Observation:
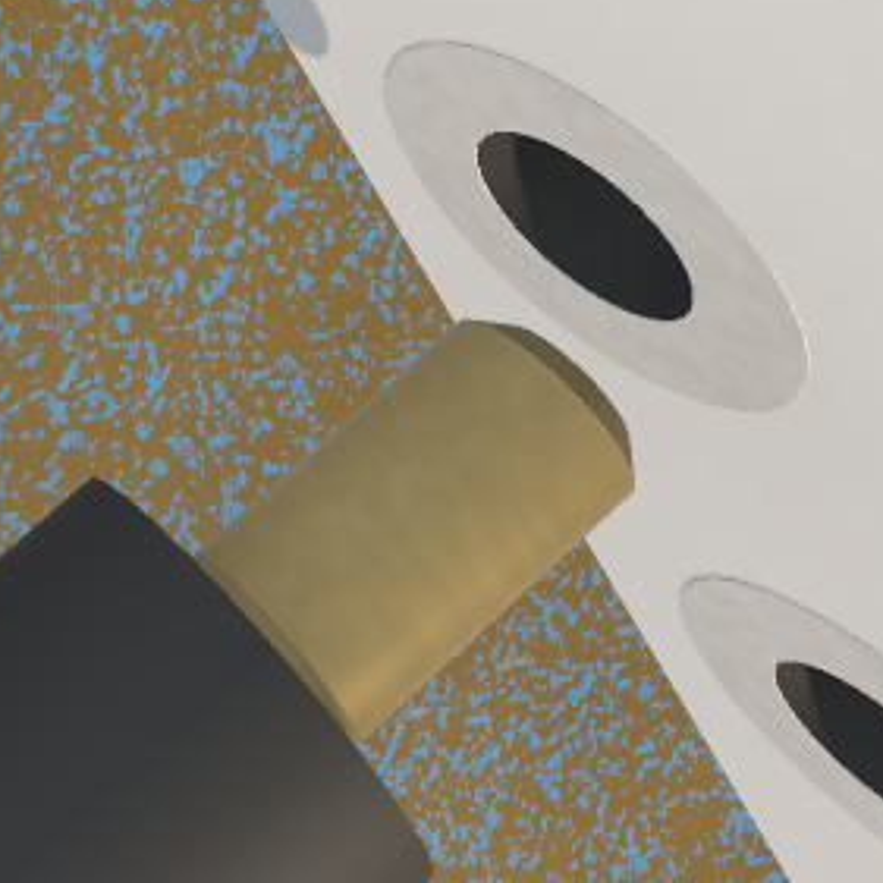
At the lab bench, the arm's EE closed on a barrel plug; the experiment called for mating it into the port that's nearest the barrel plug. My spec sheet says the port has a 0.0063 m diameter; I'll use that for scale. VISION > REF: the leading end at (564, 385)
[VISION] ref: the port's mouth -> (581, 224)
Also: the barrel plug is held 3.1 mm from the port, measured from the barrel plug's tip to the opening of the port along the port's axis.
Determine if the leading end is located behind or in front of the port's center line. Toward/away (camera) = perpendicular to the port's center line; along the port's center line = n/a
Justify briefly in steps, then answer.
Leading end at (564, 385), port at (581, 224)
Gap along the axis ≈ 3.1 mm
Pushed straight in, it lands at (641, 306)
Its miss has a component of 23.1 px away from the viewer
Scale that way ≈ 16.19 px/mm
Offset = 23.1 / 16.19 = 1.4 mm
Answer: Behind

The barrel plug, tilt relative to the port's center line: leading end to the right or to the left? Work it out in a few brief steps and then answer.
Leading end at (564, 385)
10 mm back along its center line: (279, 641)
If it were straight, that would be at (301, 657)
The difference has a component of 25.6 px to the left
At about 46.05 px/mm, that's 25.6 / 46.05 = 0.6 mm
Its back end leans asin(0.6 / 10) = 3° that way, so its leading end points to the right
Answer: Right

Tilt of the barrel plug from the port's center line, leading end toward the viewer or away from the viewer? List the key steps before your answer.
If it were straight, the barrel plug would be seen about 68° from end-on
It's seen about 72° from end-on
Its back end leans 72 - 68 = 4° away from the viewer, so its leading end points toward the viewer
Answer: Toward

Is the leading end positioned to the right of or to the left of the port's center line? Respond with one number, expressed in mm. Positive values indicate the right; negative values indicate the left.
2.3

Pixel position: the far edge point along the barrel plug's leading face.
(548, 400)

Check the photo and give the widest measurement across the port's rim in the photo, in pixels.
269 px

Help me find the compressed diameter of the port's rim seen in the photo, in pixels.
102 px

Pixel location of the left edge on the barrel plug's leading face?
(505, 327)
